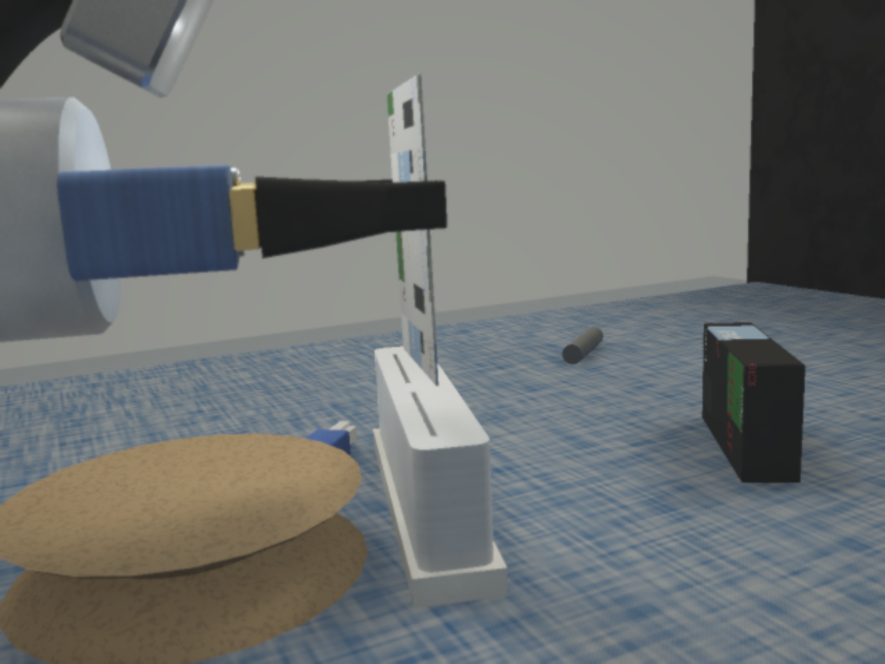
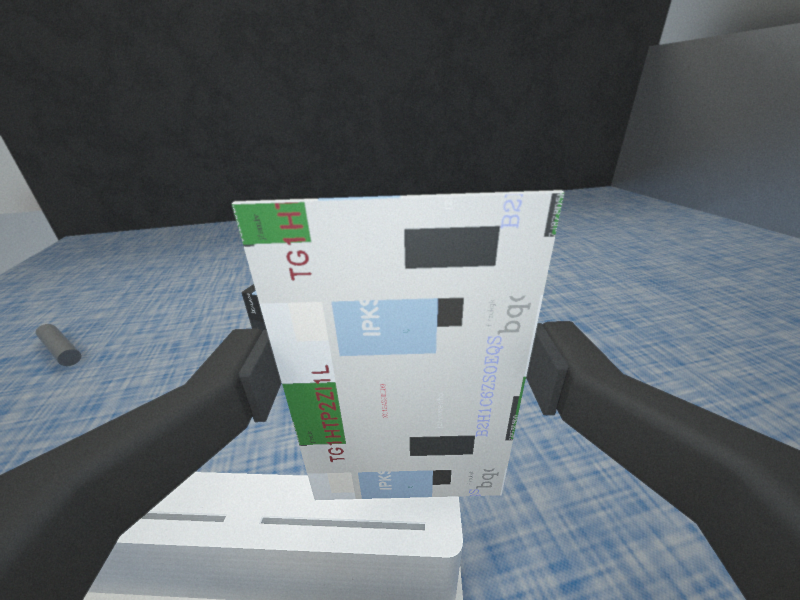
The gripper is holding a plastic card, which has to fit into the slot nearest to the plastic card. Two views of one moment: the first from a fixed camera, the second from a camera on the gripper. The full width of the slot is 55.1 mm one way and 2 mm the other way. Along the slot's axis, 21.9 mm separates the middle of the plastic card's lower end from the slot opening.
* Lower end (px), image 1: (419, 366)
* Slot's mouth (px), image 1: (422, 411)
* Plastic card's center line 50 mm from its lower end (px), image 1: (409, 207)
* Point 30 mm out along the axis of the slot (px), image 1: (418, 327)
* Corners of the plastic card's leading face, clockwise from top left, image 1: (404, 350), (406, 350), (437, 385), (434, 385)
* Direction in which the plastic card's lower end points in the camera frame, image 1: [0.05, 0.98, 0.20]
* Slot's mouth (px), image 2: (342, 523)
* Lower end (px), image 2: (407, 496)
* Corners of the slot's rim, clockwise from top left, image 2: (263, 516), (423, 523), (423, 529), (261, 523)
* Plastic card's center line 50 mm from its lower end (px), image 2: (403, 364)
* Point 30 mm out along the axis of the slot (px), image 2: (330, 467)
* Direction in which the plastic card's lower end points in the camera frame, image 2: [0.03, 0.86, 0.51]
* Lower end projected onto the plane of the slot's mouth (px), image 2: (408, 535)
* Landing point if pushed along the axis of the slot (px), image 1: (423, 431)

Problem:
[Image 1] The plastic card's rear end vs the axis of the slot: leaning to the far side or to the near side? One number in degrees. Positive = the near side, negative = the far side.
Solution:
0

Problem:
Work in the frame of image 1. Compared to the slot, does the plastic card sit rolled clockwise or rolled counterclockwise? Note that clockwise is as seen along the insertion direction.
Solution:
Counterclockwise

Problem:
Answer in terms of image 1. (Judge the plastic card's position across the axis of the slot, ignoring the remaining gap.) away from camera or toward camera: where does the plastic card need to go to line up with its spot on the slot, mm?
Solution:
away from camera, 22.4 mm

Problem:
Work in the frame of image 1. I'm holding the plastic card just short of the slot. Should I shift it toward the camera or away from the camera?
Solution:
I should shift it away from the camera.

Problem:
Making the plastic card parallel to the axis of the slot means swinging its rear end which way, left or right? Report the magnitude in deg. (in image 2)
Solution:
0 deg
